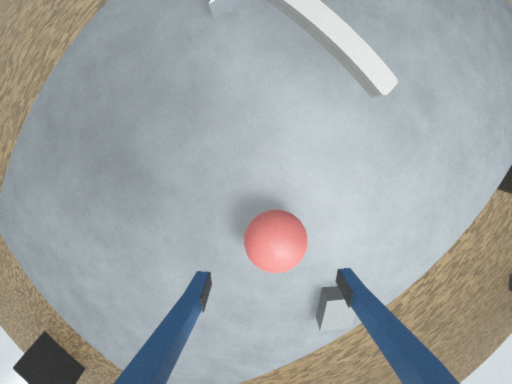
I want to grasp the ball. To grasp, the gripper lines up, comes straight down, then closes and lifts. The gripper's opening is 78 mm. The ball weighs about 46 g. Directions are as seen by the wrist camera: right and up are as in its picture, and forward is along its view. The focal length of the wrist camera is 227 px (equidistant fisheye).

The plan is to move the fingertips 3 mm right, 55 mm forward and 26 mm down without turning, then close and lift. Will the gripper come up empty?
Yes

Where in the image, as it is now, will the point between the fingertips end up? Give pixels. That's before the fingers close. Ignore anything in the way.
(272, 282)

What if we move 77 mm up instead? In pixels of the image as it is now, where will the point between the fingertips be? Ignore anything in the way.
(275, 150)

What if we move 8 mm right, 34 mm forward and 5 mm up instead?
(281, 256)
